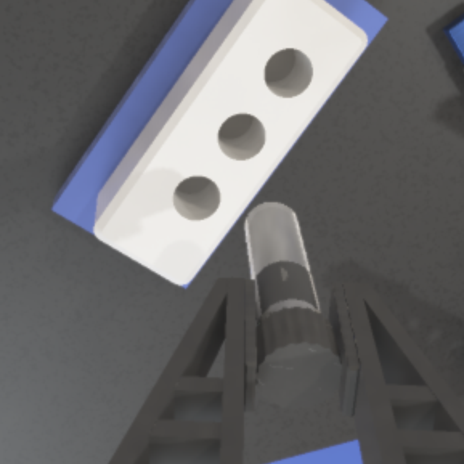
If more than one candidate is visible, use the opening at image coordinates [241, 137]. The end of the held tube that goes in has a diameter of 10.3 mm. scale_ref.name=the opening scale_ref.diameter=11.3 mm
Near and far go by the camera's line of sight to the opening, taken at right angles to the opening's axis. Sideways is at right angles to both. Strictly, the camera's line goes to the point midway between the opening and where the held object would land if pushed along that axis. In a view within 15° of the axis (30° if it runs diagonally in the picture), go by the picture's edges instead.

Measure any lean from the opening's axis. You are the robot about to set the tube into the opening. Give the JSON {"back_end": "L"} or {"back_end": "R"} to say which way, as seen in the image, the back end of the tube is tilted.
{"back_end": "L"}

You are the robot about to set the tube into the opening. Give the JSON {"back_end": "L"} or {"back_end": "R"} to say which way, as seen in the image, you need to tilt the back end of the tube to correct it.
{"back_end": "R"}

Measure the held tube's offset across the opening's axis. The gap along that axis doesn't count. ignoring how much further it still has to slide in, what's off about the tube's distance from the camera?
it's too far

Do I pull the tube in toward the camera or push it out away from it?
Pull it in toward the camera, 9.2 mm.

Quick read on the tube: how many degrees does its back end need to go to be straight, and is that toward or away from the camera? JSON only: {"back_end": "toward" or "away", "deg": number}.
{"back_end": "toward", "deg": 7}

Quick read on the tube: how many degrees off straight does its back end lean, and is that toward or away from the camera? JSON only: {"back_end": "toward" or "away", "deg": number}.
{"back_end": "away", "deg": 7}

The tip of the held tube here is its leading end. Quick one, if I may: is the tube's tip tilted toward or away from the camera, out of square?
Toward
